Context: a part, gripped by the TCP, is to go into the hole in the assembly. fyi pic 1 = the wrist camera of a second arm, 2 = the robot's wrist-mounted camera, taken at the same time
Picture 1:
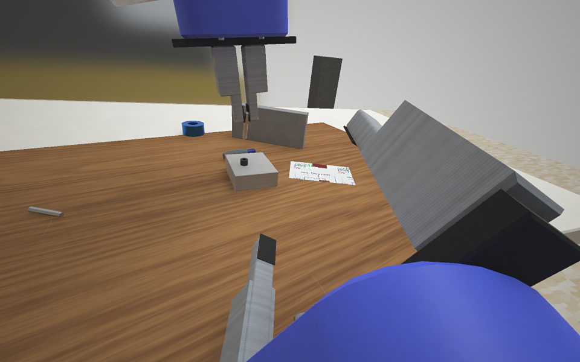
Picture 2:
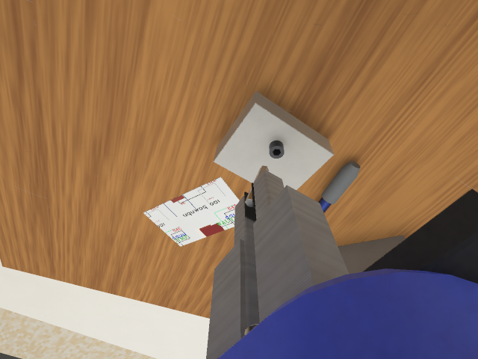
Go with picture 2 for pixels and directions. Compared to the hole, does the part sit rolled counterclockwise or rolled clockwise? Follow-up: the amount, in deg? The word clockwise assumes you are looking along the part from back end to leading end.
Unclear from this view: probably between 8 degrees clockwise and 28 degrees counterclockwise. A closer look or another angle would help.
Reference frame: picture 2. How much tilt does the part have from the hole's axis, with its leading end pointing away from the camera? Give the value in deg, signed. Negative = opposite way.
8
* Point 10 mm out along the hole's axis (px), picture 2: (277, 161)
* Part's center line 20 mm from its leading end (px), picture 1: (246, 121)
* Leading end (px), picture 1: (244, 138)
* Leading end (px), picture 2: (264, 169)
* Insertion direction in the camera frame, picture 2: [0.07, -0.62, 0.78]
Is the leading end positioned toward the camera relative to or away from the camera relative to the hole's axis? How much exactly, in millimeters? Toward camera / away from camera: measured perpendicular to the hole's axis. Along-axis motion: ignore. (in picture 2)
10 mm toward
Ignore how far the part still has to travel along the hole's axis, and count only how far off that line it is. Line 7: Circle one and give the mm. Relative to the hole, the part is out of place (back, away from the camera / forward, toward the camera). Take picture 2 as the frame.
Forward, toward the camera, 10 mm
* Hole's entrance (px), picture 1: (244, 159)
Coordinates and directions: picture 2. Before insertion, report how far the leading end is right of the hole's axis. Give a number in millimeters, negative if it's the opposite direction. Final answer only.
-7
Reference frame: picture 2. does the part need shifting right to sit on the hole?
yes
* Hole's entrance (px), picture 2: (276, 152)
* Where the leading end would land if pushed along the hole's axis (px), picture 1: (244, 163)
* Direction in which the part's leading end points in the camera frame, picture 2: [0.27, -0.50, 0.82]
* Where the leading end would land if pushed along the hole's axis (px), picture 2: (264, 139)
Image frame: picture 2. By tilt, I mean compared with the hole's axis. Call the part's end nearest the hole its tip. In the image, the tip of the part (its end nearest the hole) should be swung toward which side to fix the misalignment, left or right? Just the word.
left
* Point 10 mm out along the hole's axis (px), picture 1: (244, 151)
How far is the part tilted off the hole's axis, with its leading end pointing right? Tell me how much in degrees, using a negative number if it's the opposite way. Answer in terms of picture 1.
-4
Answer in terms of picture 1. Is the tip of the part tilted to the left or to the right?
The tip is tilted to the left.
